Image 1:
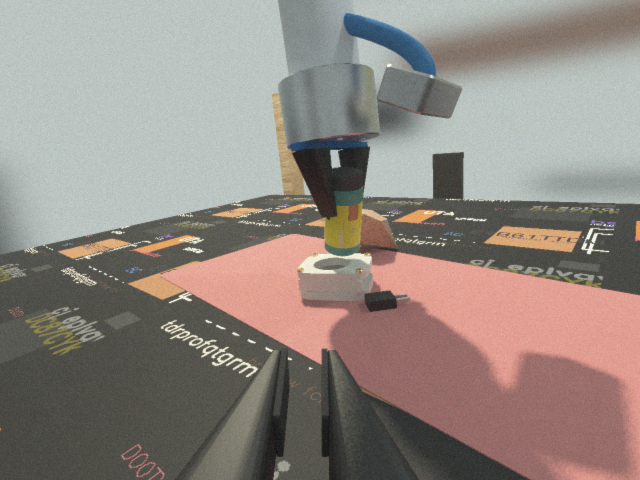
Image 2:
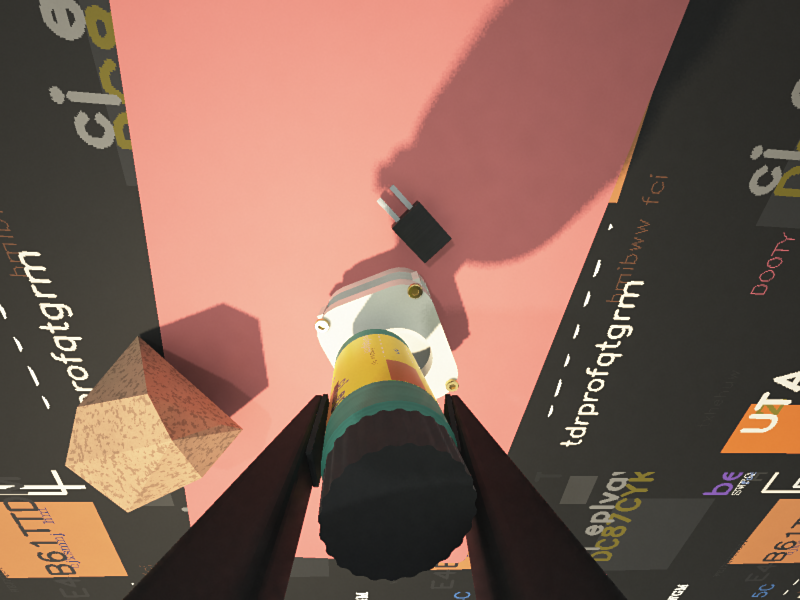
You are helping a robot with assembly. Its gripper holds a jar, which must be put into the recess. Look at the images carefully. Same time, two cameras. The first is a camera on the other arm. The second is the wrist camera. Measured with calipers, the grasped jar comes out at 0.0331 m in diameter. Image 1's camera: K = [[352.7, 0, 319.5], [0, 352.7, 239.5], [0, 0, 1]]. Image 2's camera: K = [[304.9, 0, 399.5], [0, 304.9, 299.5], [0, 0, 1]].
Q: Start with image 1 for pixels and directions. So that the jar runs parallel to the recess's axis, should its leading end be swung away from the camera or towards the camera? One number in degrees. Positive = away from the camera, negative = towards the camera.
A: -12
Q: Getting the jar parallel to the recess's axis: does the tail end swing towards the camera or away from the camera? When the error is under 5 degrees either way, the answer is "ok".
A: away
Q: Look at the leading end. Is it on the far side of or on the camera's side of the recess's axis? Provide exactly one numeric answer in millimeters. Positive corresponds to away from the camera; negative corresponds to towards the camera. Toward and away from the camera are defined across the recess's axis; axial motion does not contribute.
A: 4.6
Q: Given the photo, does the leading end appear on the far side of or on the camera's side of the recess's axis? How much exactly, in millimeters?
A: 4.6 mm to the far side
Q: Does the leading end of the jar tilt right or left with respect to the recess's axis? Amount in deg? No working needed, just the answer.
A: 6 degrees left
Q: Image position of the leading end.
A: [342, 248]
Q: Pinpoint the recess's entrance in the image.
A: [331, 263]
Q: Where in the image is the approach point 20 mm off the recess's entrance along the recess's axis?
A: [329, 243]
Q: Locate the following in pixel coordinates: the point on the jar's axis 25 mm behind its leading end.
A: [342, 224]
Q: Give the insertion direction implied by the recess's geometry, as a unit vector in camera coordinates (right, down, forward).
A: [0.10, 0.96, 0.26]
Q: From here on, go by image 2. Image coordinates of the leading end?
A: [374, 364]
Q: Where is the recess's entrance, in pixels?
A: [397, 359]
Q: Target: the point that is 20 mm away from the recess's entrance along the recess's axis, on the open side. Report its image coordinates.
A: [398, 387]
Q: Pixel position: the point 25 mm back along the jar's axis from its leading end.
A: [379, 392]
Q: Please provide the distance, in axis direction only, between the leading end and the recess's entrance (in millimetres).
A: 12.2
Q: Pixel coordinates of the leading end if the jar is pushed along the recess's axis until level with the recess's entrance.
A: [375, 349]
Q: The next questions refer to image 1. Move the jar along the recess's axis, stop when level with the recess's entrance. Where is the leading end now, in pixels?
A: [343, 260]
